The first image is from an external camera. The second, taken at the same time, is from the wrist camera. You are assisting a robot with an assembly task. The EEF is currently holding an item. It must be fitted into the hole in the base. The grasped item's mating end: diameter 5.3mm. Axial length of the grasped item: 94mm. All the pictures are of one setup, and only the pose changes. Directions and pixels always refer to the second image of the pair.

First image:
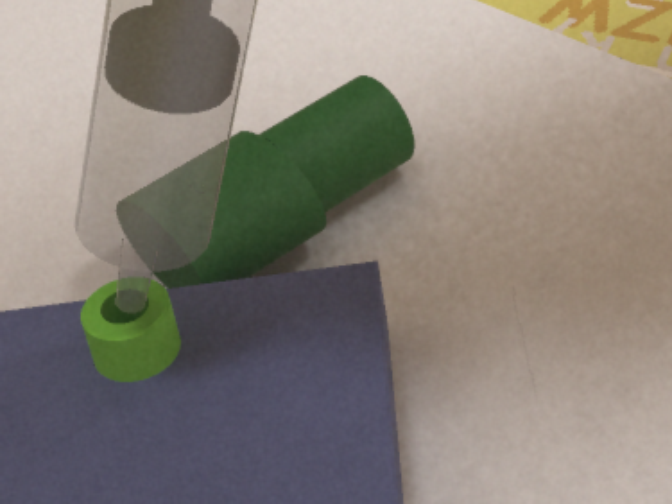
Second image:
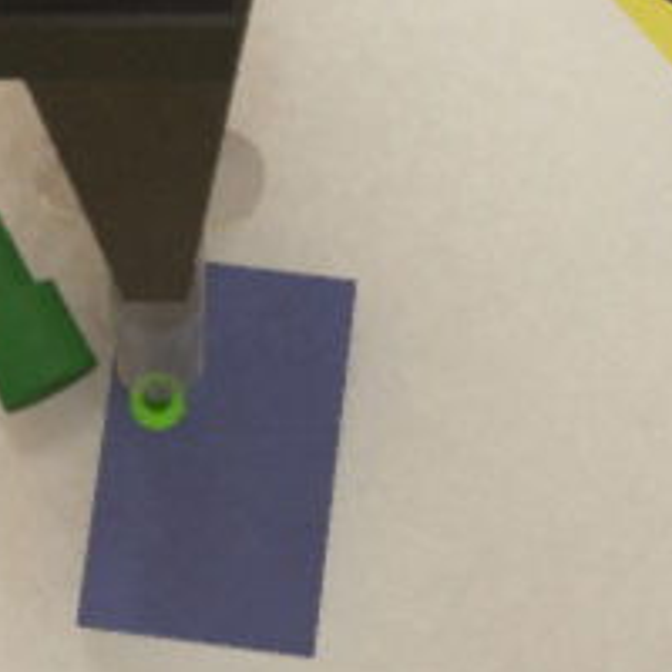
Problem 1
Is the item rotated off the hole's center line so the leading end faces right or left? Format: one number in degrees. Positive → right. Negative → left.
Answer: 0

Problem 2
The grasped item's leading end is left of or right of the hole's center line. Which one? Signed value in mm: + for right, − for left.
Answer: 1.1

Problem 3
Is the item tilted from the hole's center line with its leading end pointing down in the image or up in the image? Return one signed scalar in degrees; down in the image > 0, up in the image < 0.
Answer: 19

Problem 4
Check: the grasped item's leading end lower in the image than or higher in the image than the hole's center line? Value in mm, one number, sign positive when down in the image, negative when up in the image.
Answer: -1.0

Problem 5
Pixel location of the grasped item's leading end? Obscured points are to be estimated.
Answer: [162, 392]

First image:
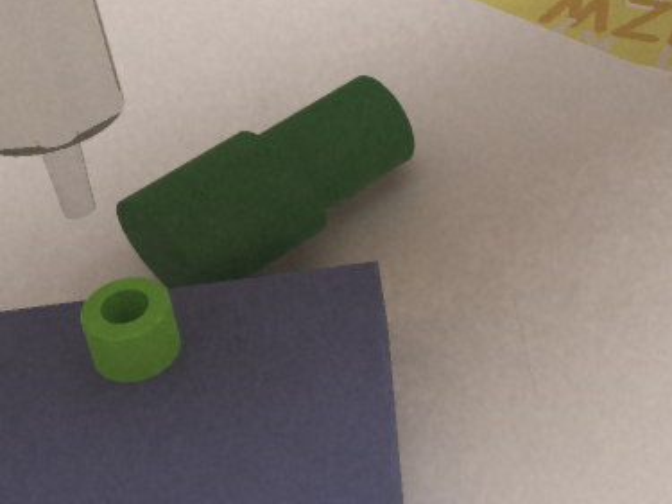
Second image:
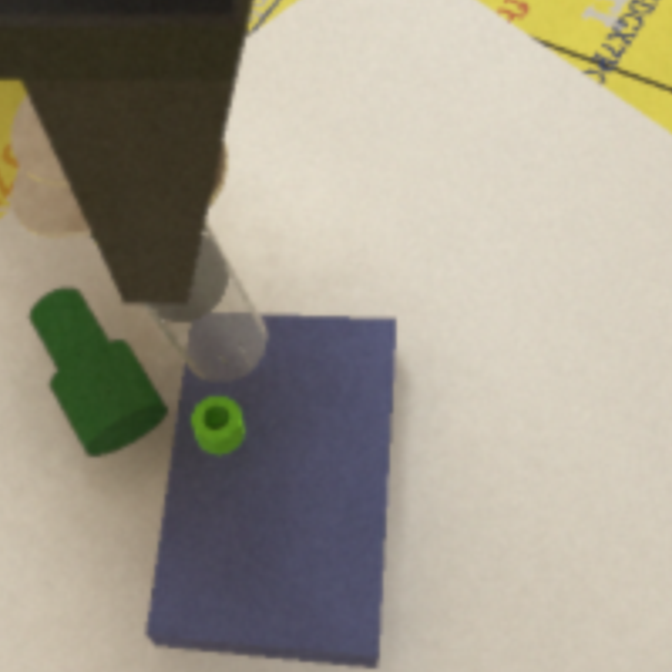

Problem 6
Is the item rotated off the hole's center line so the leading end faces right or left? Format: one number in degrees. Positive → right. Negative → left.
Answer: 10

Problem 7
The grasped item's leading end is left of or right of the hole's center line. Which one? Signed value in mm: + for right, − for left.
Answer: 9.2

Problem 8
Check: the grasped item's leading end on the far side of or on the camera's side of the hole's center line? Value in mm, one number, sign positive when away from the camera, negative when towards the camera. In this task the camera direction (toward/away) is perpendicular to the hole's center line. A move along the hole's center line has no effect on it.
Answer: -2.9

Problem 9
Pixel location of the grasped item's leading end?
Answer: [242, 369]

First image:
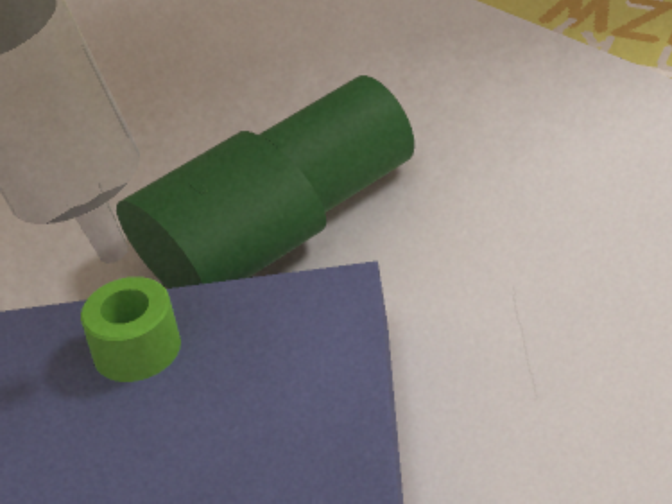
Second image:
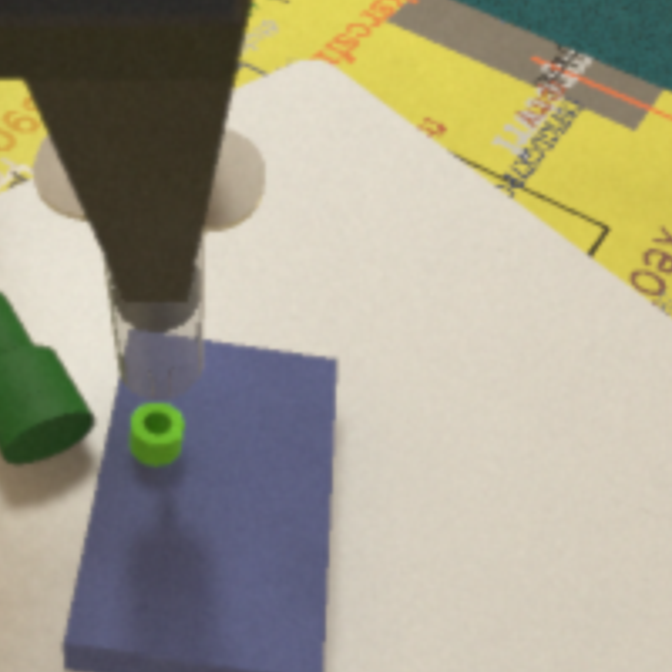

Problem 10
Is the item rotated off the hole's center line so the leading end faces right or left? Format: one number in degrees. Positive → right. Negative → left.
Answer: 4

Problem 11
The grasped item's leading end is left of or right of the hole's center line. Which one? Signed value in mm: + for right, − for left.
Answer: 0.4

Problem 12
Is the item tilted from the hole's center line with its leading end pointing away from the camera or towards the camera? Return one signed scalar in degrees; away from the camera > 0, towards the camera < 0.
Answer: 10

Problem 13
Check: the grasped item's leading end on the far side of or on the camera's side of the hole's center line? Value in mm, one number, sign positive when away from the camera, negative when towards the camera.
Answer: 0.8

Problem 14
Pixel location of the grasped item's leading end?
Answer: [162, 392]

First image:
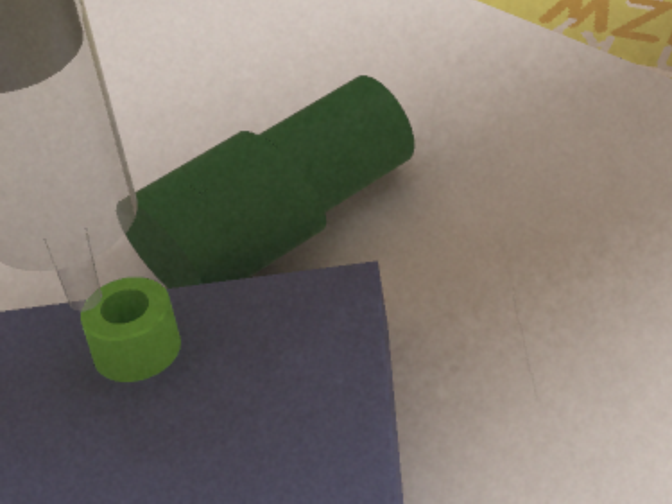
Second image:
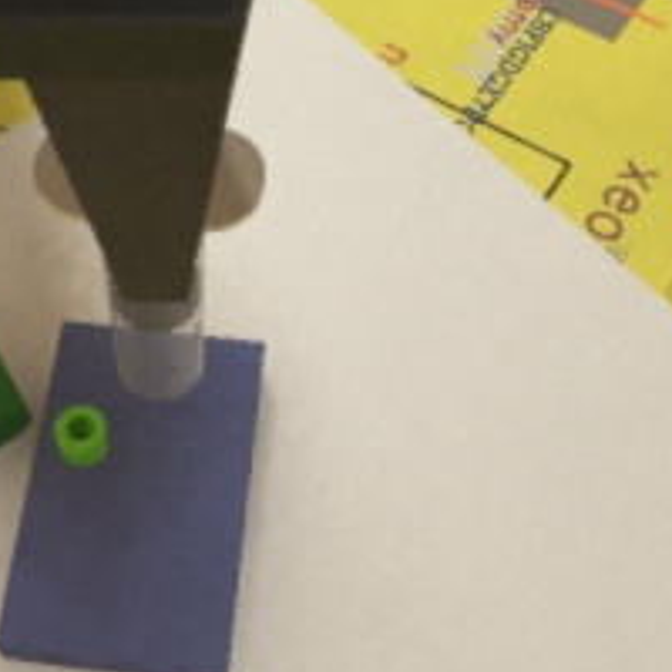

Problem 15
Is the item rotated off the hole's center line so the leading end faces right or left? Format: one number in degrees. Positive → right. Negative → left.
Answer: 0

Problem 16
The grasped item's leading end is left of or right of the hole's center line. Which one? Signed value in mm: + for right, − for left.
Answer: 21.4

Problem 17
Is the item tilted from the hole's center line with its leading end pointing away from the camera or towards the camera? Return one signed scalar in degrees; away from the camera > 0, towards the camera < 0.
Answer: 0

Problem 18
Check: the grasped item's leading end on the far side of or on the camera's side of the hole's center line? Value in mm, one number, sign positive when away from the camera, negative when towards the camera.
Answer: -5.5

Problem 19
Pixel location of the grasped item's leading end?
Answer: [162, 392]

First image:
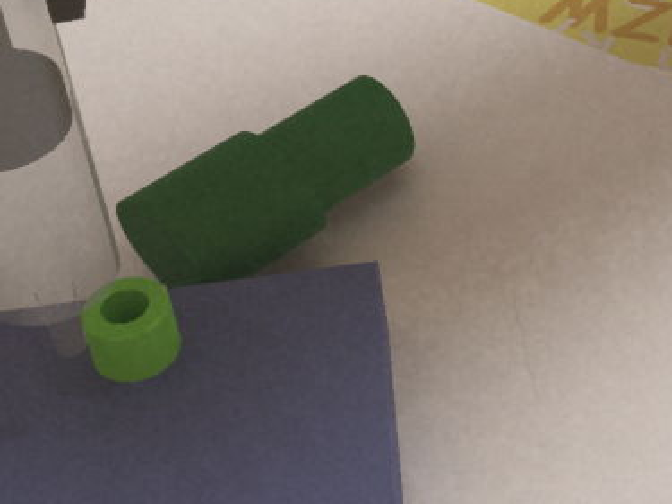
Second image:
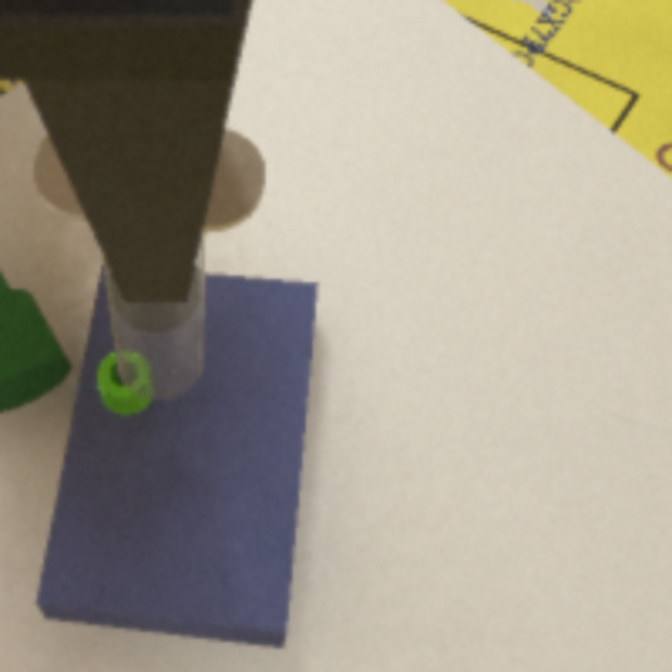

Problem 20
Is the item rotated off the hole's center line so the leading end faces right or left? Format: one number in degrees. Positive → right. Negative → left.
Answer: -2

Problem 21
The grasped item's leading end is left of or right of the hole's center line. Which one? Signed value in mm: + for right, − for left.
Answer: 8.4

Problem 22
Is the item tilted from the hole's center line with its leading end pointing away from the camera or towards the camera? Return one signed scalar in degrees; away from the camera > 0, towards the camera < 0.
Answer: 0

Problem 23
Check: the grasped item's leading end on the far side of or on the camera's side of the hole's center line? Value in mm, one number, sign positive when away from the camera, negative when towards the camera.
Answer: -8.8

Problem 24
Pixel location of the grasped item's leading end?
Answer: [162, 392]

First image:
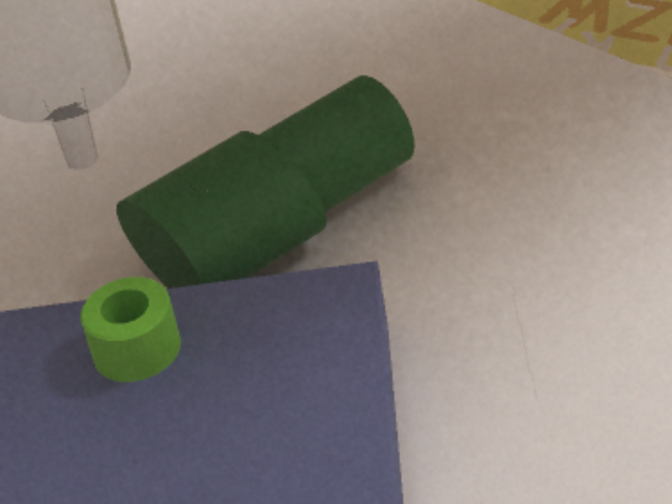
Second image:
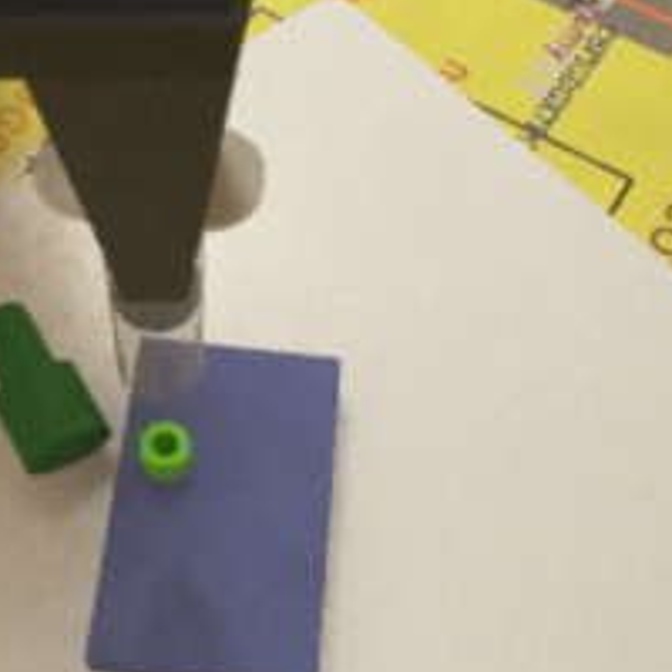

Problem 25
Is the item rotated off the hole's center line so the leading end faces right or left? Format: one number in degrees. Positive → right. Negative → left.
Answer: 0

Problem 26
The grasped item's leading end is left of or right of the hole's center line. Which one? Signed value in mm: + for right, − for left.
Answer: 0.0

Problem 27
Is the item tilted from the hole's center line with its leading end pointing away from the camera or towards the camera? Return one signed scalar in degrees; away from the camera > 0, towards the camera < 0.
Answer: 0

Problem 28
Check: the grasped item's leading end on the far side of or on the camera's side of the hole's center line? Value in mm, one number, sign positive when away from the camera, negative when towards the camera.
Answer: 0.0

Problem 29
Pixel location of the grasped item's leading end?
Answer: [162, 392]
